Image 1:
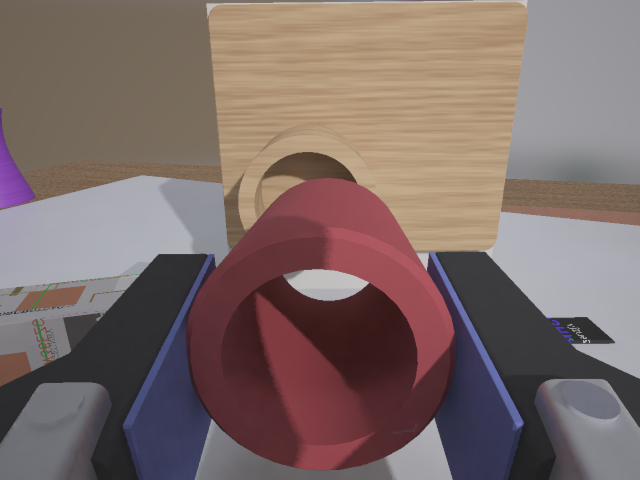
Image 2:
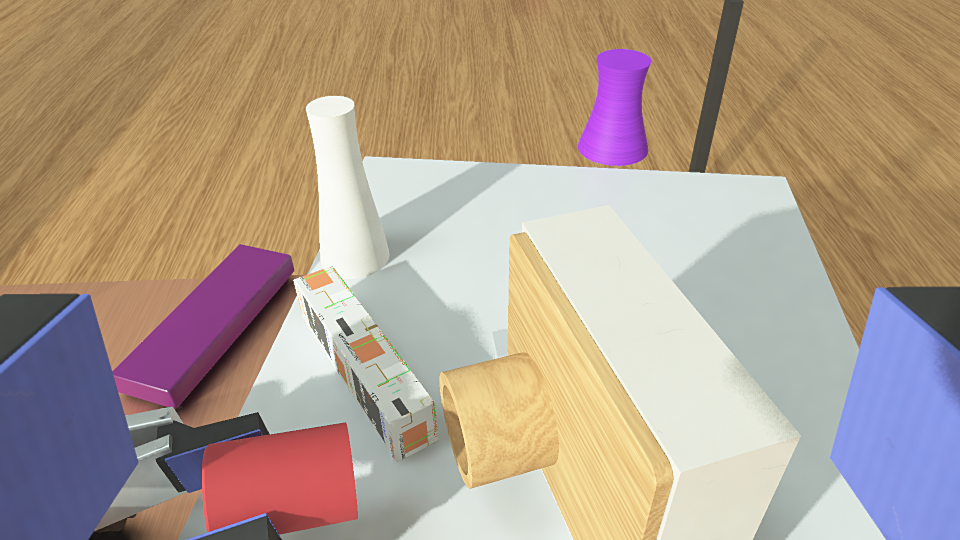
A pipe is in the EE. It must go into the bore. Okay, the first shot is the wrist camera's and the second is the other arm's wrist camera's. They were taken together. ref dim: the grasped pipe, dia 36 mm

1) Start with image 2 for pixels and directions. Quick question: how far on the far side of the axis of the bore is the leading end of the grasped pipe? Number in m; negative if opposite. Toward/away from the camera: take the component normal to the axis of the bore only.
-0.0038

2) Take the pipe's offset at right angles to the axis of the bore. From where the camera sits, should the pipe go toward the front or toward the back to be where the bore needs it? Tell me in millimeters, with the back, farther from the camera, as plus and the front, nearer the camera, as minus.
+3.8 mm

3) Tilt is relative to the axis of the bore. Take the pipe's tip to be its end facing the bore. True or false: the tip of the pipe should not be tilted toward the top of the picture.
False

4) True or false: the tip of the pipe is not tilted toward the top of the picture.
True

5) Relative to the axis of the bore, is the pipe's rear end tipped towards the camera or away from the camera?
Towards

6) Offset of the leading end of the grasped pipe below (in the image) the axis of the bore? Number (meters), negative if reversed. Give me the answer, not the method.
+0.0047

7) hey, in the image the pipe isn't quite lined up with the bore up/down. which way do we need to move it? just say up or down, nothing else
up

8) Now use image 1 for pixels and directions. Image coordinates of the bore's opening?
(308, 206)

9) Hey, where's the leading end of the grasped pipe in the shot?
(328, 251)

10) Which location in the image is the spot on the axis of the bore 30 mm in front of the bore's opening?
(305, 235)

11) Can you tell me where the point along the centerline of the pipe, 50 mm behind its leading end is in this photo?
(318, 359)

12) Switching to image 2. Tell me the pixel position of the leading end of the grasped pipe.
(351, 469)

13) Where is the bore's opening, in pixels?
(454, 429)

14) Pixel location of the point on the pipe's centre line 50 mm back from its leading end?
(212, 494)

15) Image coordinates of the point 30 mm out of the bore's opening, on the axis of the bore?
(381, 449)

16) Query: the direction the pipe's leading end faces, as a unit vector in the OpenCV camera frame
[0.96, -0.11, 0.25]

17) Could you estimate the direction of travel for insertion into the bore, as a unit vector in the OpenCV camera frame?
[0.95, -0.20, 0.23]

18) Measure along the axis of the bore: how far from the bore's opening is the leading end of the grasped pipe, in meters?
0.0427 m

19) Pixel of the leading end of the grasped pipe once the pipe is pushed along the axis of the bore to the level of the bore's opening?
(459, 440)

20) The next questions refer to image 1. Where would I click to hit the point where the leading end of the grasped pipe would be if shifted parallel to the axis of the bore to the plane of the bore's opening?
(325, 205)

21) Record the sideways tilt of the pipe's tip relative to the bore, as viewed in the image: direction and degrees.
Right, 3°

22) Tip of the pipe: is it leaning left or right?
Right.
